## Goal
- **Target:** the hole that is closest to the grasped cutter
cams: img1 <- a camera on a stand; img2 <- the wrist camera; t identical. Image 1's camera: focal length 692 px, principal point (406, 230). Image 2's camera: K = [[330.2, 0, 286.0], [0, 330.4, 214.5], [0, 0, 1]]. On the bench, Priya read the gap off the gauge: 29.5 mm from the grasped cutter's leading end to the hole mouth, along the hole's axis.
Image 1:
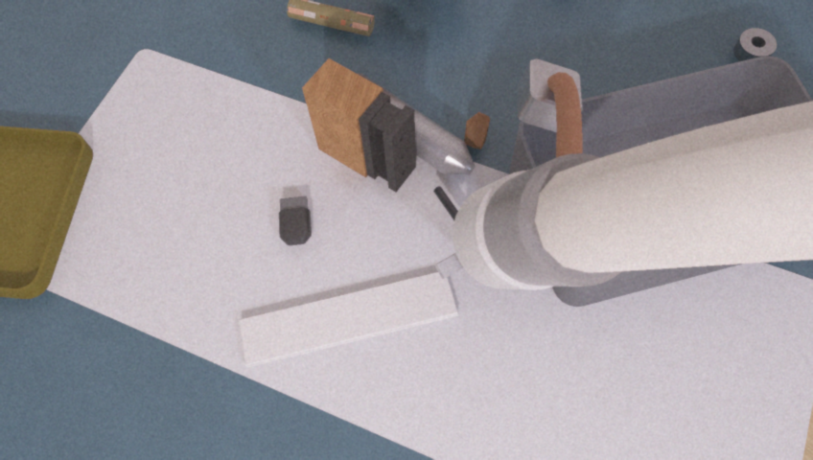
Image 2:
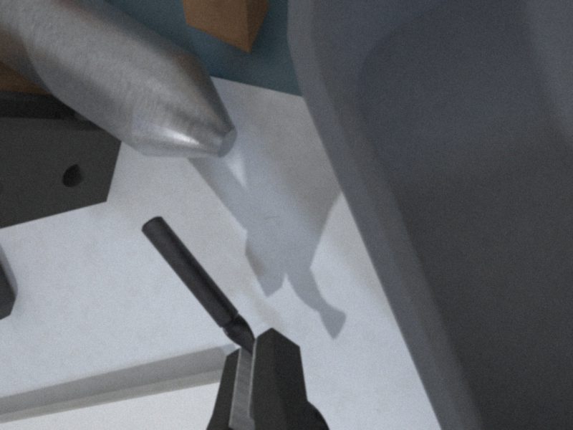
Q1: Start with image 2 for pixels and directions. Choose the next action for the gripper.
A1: Swing the grasped cutter's back end 20.6° up in the image and 13.9° toward the camera, pivoting on its leading end. Shift the grasped cutter 0.6 mm up in the image and 0.9 mm away from the camera. Then guide it straight in.
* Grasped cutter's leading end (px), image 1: (436, 188)
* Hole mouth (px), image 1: (405, 170)
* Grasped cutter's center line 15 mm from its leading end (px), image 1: (447, 203)
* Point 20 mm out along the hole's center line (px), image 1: (426, 183)
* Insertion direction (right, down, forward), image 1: [-0.82, -0.51, 0.26]
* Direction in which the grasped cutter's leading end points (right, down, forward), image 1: [-0.51, -0.77, 0.37]
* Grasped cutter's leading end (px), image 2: (150, 221)
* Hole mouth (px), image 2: (74, 175)
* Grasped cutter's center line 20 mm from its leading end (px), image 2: (193, 275)
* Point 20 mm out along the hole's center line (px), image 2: (126, 205)
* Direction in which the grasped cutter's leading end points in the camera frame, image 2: [-0.63, -0.78, -0.01]
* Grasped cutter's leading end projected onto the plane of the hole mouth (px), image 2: (71, 176)
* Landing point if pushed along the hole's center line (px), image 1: (404, 169)

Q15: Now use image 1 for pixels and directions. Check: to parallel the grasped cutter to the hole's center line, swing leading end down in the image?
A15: Yes
